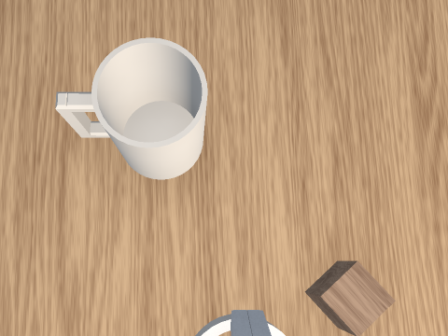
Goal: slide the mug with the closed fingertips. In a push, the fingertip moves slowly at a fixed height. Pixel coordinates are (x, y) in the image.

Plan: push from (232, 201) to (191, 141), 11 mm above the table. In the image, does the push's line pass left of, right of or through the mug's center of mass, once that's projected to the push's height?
Right of it

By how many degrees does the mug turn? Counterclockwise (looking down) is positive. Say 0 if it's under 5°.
12
